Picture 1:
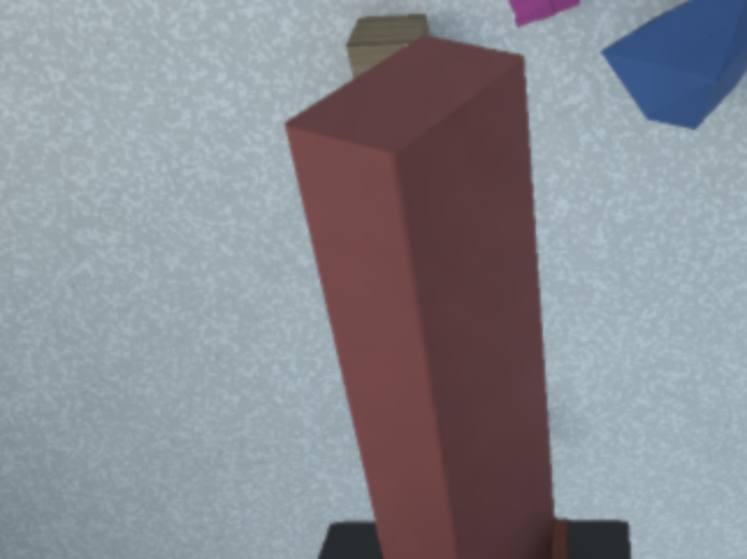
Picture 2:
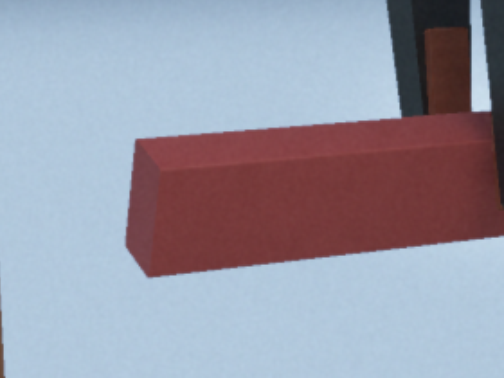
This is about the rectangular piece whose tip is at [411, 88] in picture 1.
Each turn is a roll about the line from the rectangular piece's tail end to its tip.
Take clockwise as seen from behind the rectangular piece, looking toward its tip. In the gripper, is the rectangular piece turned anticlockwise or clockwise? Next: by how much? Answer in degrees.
Anticlockwise, 26°

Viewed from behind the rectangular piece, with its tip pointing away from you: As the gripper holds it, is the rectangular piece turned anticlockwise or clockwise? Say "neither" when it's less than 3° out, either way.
Anticlockwise

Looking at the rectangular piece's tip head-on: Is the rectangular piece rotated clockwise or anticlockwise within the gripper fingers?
Clockwise
